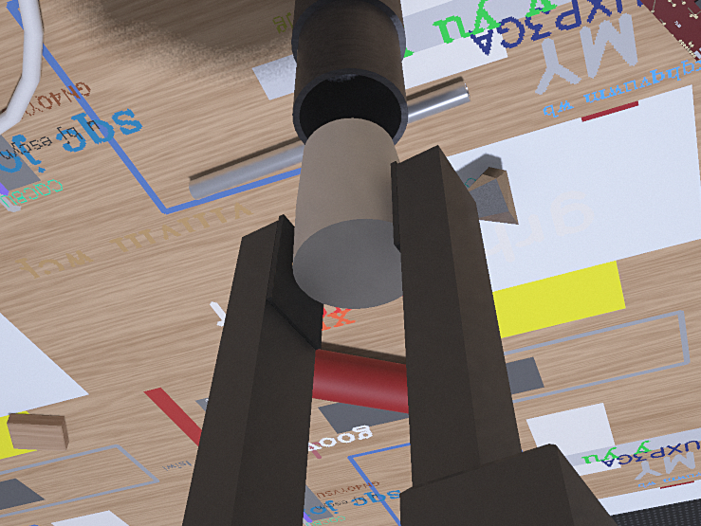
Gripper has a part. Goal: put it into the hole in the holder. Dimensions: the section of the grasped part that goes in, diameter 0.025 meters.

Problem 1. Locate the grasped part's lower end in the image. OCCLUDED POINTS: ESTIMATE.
(349, 155)
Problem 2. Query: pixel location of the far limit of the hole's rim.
(351, 157)
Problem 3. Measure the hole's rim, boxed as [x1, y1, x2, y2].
[299, 74, 401, 157]
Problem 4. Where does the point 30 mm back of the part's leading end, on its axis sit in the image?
(358, 249)
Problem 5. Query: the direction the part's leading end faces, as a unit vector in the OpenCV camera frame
[-0.08, -0.65, 0.75]
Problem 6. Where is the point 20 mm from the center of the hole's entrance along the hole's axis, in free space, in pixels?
(351, 168)
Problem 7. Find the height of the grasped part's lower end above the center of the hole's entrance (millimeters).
16.2 mm
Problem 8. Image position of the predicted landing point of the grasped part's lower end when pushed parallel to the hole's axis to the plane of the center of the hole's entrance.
(348, 114)
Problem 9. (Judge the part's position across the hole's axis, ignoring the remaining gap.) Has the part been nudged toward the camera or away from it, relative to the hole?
Toward it
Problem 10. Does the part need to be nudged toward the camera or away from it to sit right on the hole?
Away from it
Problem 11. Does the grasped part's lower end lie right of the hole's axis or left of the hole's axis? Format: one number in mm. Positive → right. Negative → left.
-0.5
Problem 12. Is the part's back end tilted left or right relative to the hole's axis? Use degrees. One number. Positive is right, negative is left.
2.8
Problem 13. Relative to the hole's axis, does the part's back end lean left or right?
right
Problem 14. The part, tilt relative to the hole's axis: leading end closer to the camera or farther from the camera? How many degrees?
closer, 1.0 degrees
